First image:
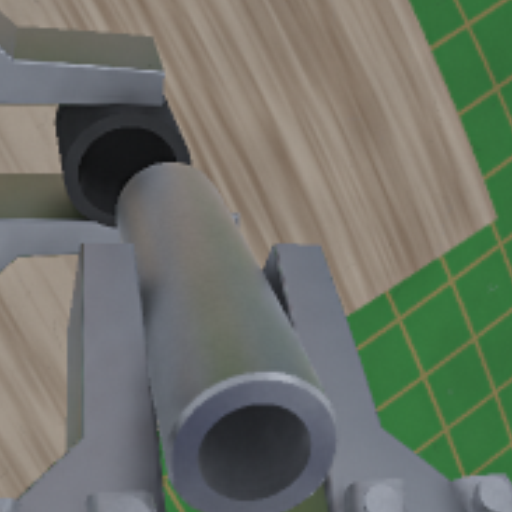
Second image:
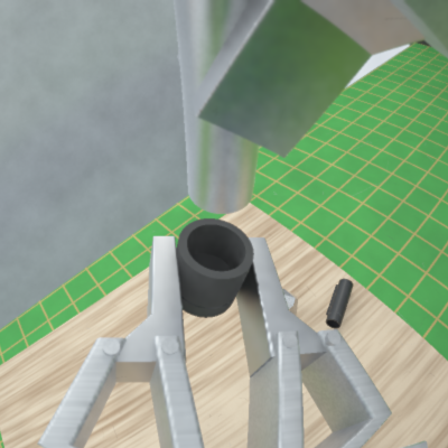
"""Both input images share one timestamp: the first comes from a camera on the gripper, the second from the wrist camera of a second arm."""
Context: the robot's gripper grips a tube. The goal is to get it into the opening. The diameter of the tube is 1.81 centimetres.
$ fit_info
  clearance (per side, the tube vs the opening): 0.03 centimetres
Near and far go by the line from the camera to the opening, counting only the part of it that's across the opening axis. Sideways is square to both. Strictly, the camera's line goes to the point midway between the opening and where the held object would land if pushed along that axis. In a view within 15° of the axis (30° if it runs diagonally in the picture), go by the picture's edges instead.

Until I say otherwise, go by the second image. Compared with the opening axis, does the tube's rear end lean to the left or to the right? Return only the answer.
Left
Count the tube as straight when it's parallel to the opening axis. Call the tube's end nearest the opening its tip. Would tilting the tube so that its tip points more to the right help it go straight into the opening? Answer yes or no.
no
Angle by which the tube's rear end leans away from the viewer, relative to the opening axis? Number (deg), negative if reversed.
-7
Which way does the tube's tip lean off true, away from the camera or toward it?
Away
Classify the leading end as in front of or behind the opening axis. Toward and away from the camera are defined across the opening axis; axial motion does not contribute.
Behind
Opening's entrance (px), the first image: [128, 172]
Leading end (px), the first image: [169, 214]
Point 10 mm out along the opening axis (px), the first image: [135, 198]
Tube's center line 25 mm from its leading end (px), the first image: [191, 273]
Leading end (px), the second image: [220, 189]
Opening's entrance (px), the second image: [216, 246]
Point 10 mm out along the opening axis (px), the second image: [223, 224]
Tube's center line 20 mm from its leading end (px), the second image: [222, 130]
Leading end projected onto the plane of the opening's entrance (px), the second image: [207, 236]
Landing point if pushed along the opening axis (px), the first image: [151, 162]
